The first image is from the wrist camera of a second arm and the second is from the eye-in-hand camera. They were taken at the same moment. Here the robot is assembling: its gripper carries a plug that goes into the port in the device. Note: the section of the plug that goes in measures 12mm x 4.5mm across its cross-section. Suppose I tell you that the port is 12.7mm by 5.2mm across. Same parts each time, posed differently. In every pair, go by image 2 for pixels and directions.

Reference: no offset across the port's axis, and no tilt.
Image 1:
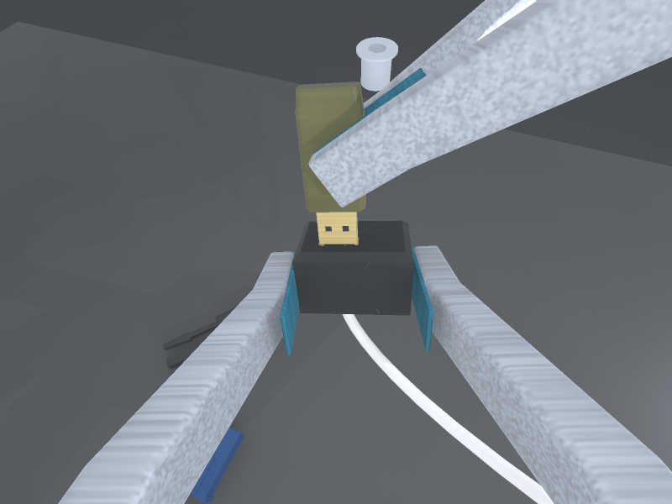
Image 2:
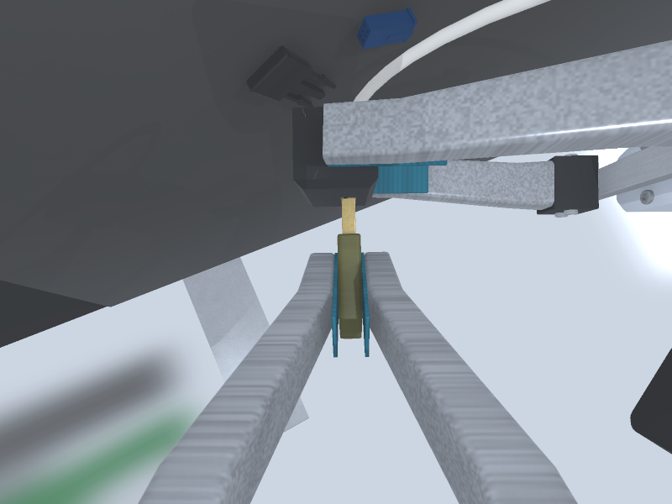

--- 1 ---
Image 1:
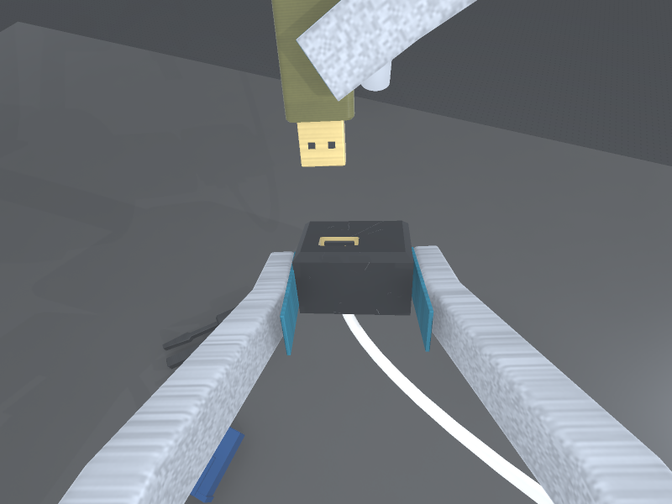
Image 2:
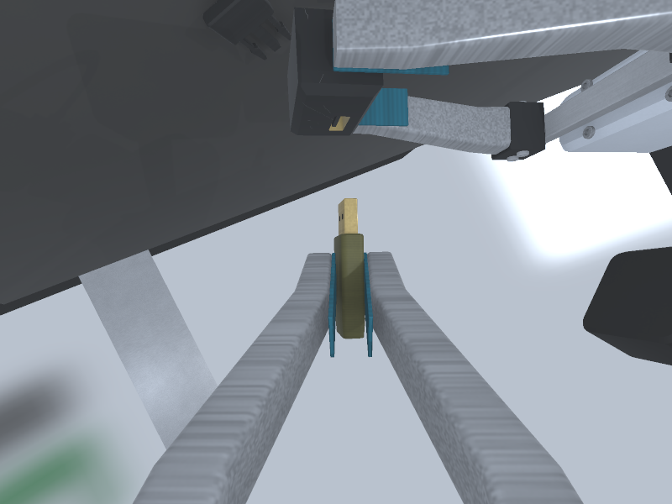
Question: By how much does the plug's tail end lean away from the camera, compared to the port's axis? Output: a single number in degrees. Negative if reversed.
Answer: -1
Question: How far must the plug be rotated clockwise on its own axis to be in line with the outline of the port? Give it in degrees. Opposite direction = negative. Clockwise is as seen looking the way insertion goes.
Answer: 1
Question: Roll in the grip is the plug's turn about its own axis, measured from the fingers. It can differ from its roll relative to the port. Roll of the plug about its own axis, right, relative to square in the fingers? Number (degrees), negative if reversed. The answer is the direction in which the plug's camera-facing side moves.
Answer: 11
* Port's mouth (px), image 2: (339, 123)
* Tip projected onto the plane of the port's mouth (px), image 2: (343, 126)
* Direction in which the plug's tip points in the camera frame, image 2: [-0.02, -1.00, 0.04]
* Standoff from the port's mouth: 26 mm

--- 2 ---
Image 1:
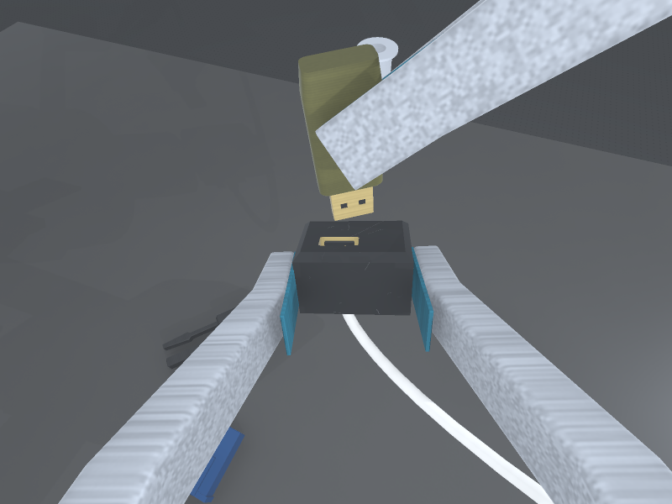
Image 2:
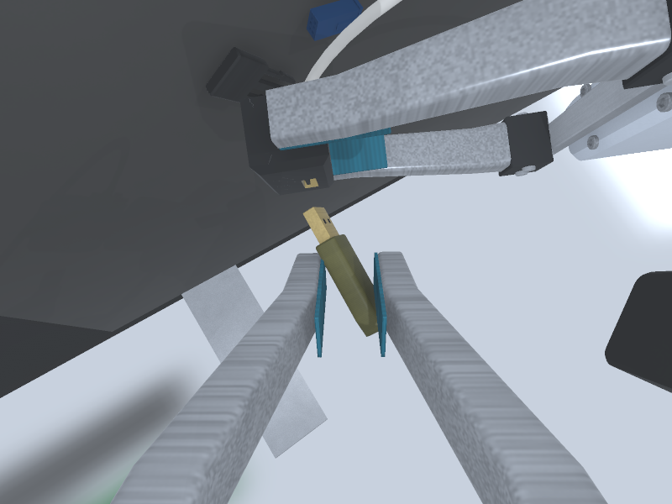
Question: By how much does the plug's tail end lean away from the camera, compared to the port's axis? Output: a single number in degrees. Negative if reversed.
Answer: -1
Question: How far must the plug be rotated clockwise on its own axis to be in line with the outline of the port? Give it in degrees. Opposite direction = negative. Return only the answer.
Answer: 15
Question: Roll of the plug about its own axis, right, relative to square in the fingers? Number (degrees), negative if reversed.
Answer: -15
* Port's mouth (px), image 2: (310, 183)
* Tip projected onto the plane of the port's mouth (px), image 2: (309, 180)
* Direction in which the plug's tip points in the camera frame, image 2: [-0.49, -0.87, 0.04]
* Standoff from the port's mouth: 10 mm
